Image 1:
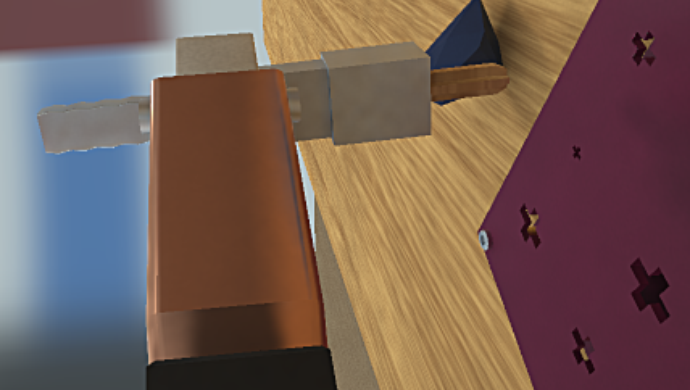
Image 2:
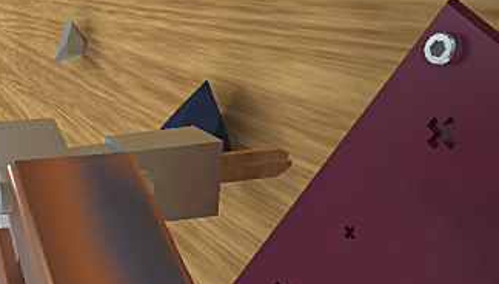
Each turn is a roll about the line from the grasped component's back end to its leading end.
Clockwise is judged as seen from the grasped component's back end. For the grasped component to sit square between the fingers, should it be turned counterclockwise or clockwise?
Clockwise
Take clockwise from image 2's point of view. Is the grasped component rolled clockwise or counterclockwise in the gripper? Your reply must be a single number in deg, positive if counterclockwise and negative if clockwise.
29
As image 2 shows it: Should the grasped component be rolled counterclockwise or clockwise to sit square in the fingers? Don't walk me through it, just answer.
Clockwise
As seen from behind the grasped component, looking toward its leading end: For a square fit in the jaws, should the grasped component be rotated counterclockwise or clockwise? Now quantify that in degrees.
29 deg clockwise
